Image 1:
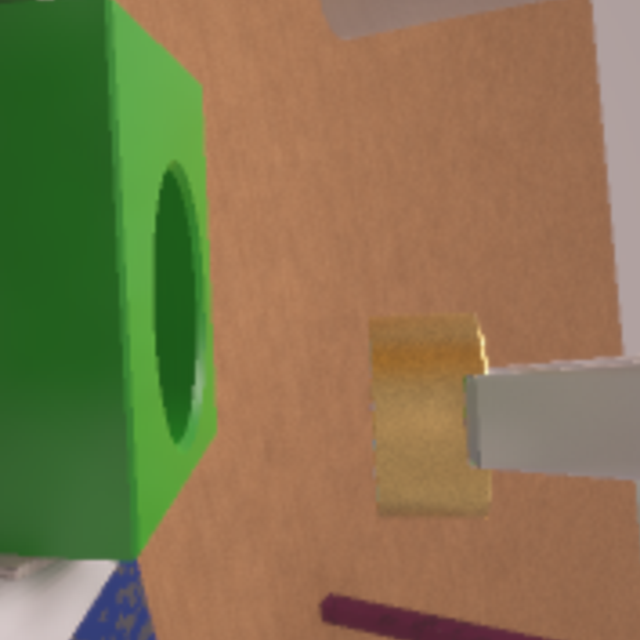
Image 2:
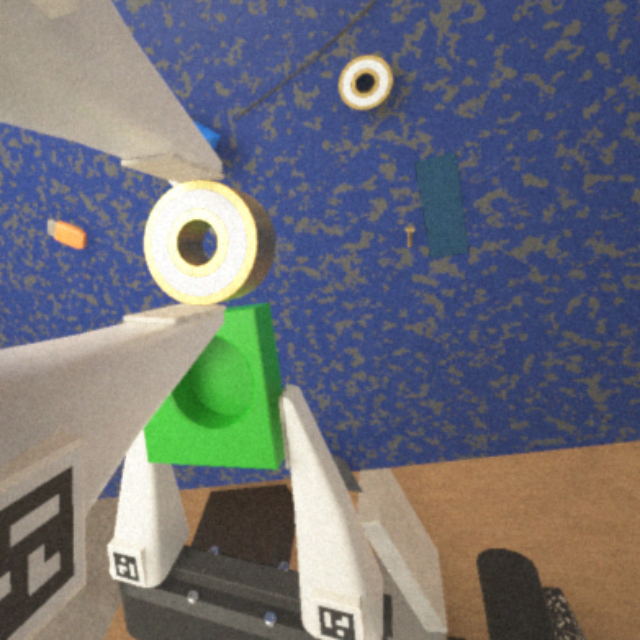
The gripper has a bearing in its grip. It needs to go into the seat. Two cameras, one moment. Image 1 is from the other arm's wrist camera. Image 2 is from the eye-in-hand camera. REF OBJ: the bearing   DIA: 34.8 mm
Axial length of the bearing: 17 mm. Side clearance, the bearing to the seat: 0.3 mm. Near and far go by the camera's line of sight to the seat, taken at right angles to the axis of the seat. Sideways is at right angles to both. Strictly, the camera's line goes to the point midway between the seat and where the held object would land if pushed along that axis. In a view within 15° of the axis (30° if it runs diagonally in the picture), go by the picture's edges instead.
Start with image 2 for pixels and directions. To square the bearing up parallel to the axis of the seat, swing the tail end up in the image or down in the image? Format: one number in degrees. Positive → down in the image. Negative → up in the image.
0
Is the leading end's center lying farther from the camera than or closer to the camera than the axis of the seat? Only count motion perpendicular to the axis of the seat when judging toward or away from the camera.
Closer
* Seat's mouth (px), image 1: (183, 307)
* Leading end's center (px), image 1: (372, 415)
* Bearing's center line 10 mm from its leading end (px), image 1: (433, 414)
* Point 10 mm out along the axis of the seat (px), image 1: (261, 304)
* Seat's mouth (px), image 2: (207, 382)
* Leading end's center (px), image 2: (221, 244)
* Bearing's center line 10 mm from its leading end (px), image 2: (208, 243)
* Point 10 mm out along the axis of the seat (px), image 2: (195, 390)
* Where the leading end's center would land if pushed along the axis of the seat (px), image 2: (247, 246)
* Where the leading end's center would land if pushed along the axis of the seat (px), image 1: (234, 415)
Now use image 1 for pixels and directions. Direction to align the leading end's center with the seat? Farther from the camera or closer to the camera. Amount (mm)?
51.6 mm closer
